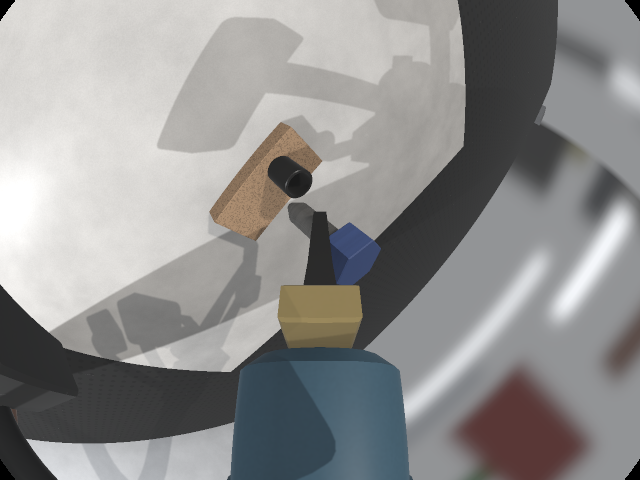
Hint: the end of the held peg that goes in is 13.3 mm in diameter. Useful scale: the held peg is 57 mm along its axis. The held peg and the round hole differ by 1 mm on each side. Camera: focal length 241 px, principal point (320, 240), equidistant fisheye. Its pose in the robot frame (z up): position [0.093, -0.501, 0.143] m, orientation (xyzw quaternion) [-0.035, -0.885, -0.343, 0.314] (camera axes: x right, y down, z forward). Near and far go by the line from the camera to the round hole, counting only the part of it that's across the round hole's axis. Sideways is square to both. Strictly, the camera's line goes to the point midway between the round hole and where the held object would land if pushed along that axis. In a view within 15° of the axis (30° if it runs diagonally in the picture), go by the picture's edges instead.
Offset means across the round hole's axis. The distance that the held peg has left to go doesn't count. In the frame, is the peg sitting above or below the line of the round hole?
Below
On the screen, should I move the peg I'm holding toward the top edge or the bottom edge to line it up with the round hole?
top
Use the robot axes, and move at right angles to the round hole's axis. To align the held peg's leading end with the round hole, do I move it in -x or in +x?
-x
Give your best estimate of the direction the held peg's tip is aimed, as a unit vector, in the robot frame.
[0.06, 0.01, -1.00]
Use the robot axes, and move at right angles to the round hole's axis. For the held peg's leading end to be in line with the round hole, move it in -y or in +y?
-y
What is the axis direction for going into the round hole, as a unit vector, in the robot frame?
[0.00, 0.00, -1.00]
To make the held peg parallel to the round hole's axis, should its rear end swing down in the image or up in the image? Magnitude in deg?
3° down
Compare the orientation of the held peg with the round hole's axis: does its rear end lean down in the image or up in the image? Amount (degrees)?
3° up
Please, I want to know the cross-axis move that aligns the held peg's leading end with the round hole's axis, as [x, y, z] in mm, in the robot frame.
[-6.2, -11.8, 0.0]
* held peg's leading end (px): (291, 206)
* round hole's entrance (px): (299, 184)
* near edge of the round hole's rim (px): (292, 177)
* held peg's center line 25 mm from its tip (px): (317, 228)
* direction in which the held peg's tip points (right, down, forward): [-0.63, -0.56, 0.55]
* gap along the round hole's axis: 3.1 mm
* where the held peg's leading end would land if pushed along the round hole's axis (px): (288, 203)
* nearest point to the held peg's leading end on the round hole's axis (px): (302, 186)
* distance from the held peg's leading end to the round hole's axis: 13.4 mm
